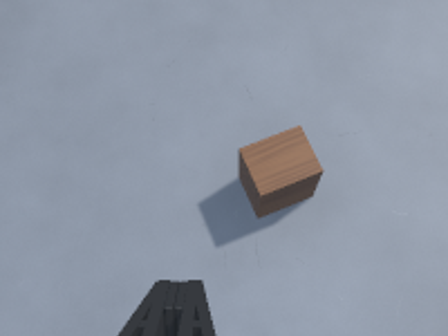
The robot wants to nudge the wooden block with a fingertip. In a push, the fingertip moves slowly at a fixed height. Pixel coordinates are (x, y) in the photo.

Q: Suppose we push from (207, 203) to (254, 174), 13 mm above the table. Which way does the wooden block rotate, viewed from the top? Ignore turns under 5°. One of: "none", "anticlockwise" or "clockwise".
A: clockwise
